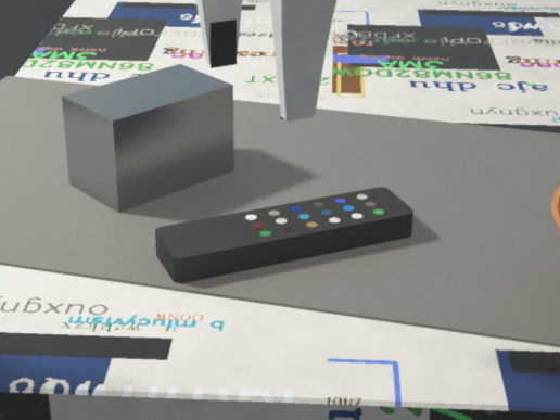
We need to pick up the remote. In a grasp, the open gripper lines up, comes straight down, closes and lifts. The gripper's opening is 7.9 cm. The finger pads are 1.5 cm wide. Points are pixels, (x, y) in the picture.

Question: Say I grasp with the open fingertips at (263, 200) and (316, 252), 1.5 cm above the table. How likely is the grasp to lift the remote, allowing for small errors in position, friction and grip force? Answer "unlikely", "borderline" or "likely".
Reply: borderline
